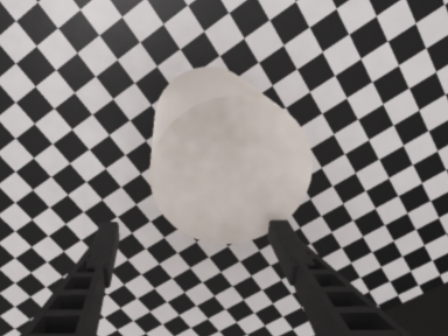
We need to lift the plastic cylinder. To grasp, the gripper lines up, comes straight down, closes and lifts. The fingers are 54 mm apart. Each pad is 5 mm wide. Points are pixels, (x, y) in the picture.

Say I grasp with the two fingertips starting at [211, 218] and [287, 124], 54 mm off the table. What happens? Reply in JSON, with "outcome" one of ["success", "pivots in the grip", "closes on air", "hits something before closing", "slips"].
{"outcome": "hits something before closing"}
